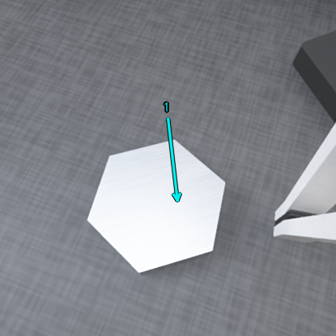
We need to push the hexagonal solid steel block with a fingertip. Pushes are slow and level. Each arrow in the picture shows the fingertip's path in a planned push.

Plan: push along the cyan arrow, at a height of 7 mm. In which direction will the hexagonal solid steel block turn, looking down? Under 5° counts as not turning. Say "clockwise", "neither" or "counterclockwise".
clockwise
